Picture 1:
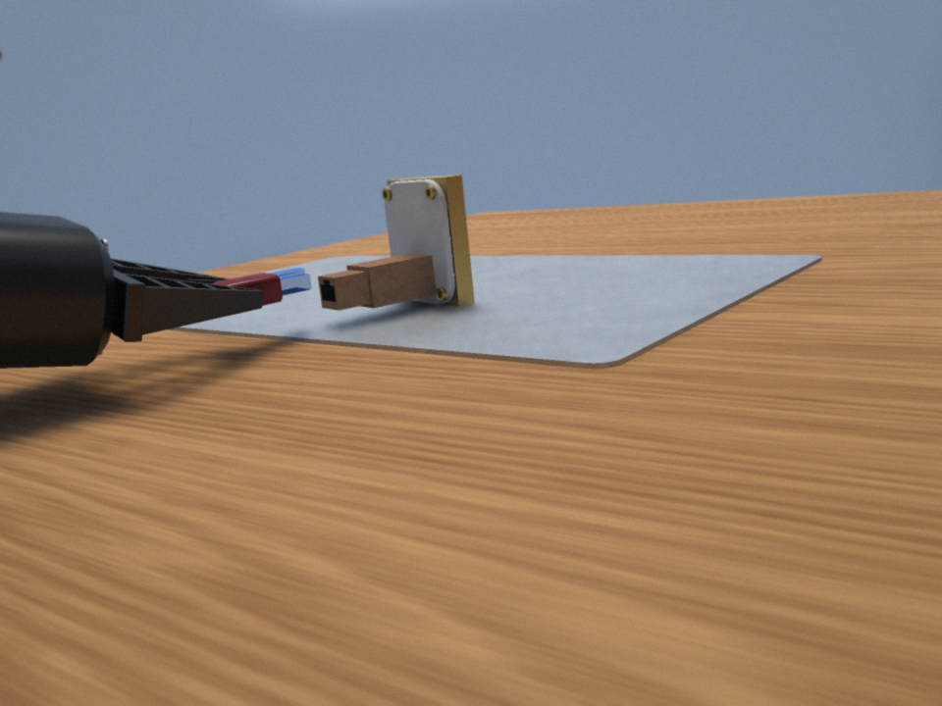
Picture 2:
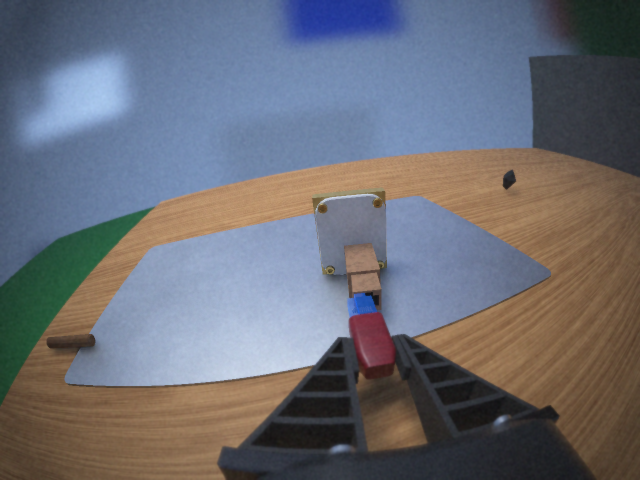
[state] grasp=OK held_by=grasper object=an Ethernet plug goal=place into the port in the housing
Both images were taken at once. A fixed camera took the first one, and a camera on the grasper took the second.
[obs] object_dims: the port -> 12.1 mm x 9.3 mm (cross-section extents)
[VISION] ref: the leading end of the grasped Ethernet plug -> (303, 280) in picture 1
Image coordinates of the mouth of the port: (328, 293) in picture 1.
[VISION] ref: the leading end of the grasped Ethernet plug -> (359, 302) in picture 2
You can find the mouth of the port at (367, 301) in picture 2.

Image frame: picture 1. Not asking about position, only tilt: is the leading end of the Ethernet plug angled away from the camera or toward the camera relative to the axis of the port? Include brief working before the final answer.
If it were straight, the Ethernet plug would be seen about 64° from end-on
It's seen about 59° from end-on
Its rear end leans 64 - 59 = 5° toward the camera, so its leading end points away from the camera
So: away

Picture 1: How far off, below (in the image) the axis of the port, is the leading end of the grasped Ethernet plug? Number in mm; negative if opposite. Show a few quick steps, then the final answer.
Leading end at (303, 280), port at (328, 293)
Gap along the axis ≈ 8.1 mm
Pushed straight in, it lands at (320, 277)
Its miss has a component of 17.1 px up in the image
Scale that way ≈ 2.35 px/mm
Offset = 17.1 / 2.35 = 7.3 mm
So: -7.3

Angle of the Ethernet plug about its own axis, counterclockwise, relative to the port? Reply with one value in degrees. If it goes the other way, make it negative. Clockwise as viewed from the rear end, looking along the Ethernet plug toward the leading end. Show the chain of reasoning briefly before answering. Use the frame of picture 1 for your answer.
Across its leading end, its midline runs from (302, 270) to (304, 290)
Matched to the port, that would run from (301, 270) to (304, 290)
So it's rolled about 2° clockwise
So: -2

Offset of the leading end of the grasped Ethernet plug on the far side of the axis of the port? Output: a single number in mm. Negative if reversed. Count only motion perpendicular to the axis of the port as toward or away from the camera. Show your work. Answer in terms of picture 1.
Picture 1: leading end at (303, 280), port at (328, 293)
Picture 2: leading end at (359, 302), port at (367, 301)
Let g be the gap along the axis, d the offset away from picture 1's camera, and s the offset downward in picture 1
s ≈ -7.3 mm
In picture 1 it looks 9.0 mm out along the axis: 0.89 g + 0.46 d + 0.01 s = 9.0
In picture 2 it looks -4.1 mm across the axis (right is positive): -1.0 d + 0.03 s = -4.1
Solving: g = 8.2 mm, d = 3.9 mm
So: 3.9

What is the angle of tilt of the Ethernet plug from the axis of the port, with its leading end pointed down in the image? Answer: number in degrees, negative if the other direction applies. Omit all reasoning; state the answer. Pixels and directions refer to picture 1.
-1
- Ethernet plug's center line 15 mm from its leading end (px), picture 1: (272, 286)
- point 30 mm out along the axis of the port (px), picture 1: (263, 306)
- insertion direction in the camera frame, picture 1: [0.78, -0.23, 0.59]
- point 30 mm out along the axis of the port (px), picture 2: (375, 343)
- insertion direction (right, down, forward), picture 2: [0.02, -0.43, 0.90]
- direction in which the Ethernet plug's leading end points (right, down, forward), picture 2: [-0.06, -0.42, 0.91]
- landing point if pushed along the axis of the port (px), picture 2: (357, 292)

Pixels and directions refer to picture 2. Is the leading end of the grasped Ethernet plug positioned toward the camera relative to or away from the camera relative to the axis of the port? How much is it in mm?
toward, 7.1 mm

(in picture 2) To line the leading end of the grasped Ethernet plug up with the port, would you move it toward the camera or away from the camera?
away
